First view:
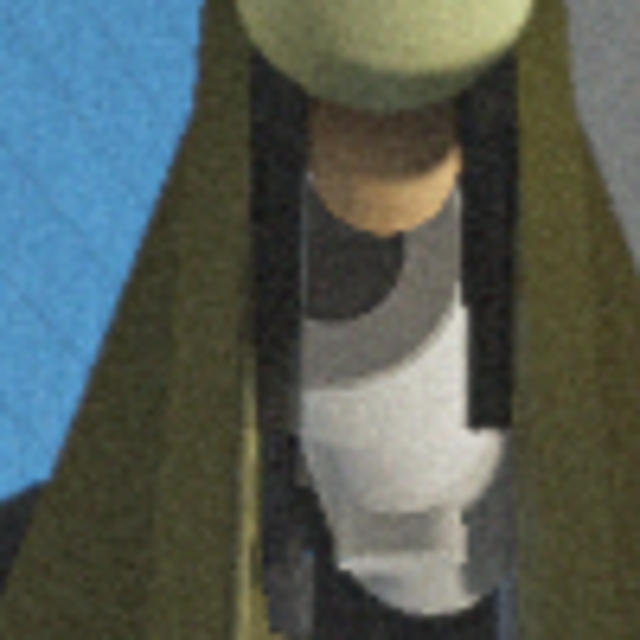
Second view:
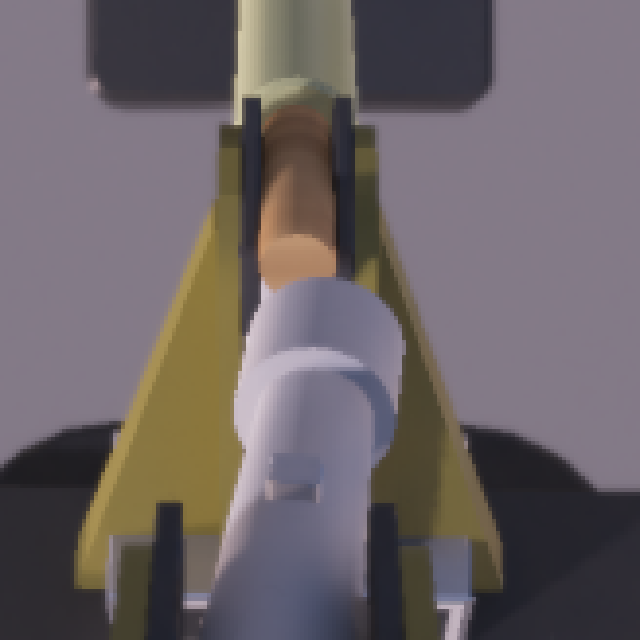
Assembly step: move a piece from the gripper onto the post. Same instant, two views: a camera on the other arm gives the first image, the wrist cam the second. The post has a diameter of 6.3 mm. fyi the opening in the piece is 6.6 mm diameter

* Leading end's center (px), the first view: (333, 250)
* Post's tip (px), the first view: (384, 160)
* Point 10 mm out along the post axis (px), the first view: (384, 227)
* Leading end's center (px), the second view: (326, 342)
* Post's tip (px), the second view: (297, 267)
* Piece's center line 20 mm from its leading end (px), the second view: (303, 489)
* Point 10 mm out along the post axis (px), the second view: (297, 332)
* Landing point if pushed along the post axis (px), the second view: (324, 279)
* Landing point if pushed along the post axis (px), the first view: (330, 185)

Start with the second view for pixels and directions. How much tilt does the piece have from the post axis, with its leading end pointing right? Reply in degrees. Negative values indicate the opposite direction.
5.5

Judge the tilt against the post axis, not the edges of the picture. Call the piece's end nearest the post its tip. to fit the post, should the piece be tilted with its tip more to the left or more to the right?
left

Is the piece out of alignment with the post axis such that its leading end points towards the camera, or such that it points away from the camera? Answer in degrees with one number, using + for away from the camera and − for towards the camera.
0.3

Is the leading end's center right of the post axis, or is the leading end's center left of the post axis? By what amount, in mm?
2.3 mm right

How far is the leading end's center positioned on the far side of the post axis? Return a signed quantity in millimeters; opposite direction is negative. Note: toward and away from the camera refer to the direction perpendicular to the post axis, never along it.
1.2

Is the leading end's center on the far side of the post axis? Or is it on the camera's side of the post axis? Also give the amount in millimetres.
1.2 mm to the far side

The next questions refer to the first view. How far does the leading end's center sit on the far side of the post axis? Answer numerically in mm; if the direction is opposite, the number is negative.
-1.0

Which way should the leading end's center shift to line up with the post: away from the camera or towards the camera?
Away

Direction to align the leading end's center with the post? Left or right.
Right
